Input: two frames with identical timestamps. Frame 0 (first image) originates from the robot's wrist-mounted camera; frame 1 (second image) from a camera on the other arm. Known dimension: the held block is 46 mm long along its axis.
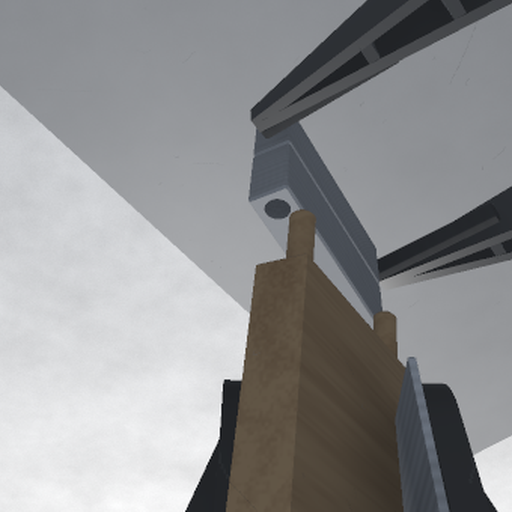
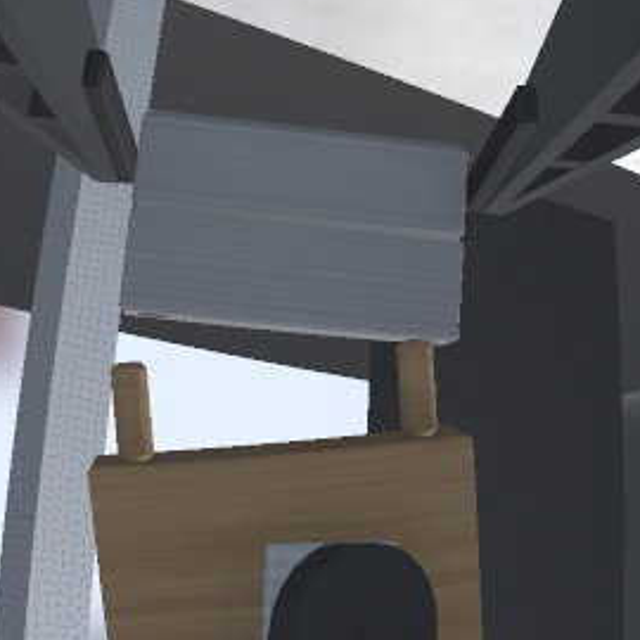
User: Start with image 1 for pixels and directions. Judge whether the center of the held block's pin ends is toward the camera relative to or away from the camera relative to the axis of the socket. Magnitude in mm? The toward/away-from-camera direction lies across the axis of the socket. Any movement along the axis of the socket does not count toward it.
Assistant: toward, 4.2 mm
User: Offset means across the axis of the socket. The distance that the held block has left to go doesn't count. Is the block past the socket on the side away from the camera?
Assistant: No
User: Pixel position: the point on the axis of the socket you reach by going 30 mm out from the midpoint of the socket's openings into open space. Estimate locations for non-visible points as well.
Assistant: (323, 428)
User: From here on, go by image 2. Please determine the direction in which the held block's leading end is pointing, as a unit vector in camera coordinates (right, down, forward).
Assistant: [-0.07, -0.99, 0.07]
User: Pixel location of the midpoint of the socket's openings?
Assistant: (288, 329)
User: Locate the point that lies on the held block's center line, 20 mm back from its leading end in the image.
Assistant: (286, 526)
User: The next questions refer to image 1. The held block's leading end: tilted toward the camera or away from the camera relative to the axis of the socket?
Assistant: toward
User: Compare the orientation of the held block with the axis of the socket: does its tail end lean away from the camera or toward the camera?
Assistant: away
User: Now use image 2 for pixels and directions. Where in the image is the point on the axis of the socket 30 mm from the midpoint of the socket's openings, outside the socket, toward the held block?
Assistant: (266, 582)
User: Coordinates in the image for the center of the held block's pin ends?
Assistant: (272, 353)
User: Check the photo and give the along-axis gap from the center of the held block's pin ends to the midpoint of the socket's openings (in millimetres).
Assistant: 3.3 mm
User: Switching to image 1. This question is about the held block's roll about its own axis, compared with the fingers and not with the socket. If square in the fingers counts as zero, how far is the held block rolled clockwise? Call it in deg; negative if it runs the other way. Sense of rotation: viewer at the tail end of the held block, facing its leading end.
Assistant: -31
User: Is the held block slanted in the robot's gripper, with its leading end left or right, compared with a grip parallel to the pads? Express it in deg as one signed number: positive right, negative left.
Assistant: 6
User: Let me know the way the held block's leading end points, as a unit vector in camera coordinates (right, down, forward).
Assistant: [0.12, -0.73, 0.67]
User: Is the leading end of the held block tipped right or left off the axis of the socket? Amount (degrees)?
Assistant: right, 4°
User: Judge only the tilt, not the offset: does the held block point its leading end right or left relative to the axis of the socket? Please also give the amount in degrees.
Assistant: right, 4°
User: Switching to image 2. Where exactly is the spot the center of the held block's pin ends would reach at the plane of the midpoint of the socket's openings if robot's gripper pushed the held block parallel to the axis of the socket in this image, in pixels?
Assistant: (275, 323)
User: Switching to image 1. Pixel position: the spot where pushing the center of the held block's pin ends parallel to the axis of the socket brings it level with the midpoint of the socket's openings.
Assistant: (346, 254)
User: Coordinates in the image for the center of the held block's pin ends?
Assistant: (347, 268)
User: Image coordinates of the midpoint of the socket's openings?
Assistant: (320, 272)
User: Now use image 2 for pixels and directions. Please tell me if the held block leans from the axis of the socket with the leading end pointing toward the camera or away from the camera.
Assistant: toward
